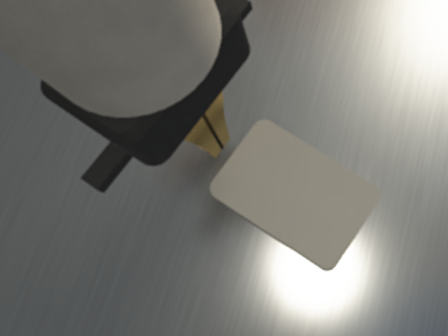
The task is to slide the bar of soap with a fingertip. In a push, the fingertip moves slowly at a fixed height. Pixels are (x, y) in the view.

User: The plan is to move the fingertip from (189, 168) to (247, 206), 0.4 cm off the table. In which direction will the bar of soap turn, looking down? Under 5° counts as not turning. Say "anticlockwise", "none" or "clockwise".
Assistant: anticlockwise
